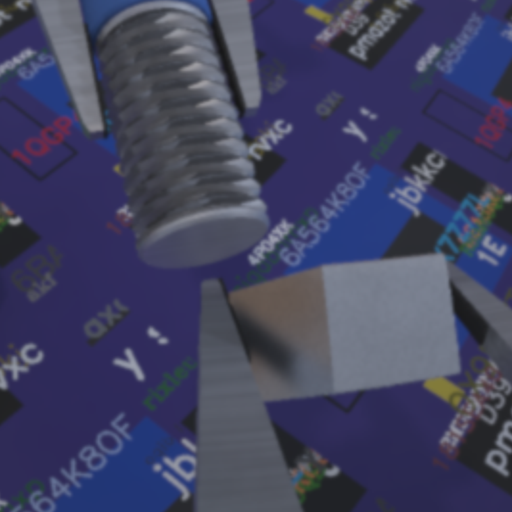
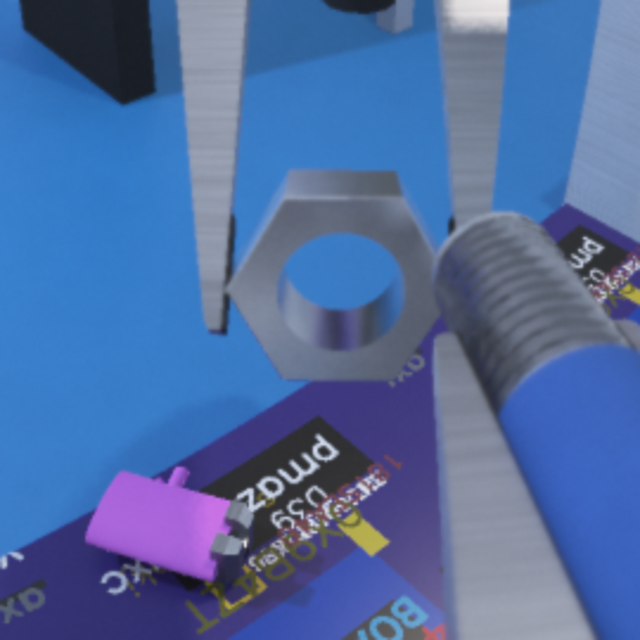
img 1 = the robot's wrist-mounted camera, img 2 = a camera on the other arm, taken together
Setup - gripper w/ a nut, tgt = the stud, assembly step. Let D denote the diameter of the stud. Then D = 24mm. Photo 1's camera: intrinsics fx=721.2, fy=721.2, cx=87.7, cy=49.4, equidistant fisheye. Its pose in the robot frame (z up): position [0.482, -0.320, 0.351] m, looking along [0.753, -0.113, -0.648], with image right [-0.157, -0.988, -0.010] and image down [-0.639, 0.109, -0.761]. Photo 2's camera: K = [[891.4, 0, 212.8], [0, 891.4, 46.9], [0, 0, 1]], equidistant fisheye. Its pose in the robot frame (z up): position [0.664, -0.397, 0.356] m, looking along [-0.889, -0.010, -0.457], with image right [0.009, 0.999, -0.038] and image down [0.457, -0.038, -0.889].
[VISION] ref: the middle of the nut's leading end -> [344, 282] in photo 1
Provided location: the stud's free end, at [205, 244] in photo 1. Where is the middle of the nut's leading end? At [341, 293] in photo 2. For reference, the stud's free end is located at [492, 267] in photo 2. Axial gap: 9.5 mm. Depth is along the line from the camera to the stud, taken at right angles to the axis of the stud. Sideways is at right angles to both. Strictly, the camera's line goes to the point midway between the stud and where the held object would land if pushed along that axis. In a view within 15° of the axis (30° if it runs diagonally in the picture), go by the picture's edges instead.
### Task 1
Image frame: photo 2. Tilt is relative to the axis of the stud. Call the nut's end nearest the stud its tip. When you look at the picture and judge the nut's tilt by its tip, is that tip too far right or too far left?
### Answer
The tip is too far left.
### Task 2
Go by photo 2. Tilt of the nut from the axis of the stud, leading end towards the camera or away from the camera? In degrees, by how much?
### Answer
Towards, 10°
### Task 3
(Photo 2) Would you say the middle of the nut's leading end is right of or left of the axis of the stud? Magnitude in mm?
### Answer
Left, 27.8 mm
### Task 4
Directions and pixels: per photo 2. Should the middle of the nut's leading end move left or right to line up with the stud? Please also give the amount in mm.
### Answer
Right, 27.8 mm
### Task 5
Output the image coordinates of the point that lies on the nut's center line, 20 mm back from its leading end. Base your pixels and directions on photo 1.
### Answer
[355, 388]
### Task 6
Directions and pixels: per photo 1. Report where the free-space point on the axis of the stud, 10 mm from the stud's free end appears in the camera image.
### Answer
[218, 299]
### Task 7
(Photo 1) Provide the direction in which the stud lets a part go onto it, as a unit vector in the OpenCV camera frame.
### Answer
[-0.16, -0.79, 0.59]
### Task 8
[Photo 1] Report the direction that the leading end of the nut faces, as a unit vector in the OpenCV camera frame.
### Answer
[-0.02, -0.87, 0.49]
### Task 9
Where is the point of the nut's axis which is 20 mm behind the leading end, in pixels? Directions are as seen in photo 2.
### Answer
[341, 257]
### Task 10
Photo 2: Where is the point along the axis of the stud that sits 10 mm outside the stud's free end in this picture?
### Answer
[477, 242]
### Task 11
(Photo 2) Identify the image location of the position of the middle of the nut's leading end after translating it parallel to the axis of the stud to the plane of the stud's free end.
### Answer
[347, 319]
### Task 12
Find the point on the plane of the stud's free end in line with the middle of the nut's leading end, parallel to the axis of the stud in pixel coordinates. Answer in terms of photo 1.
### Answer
[330, 236]
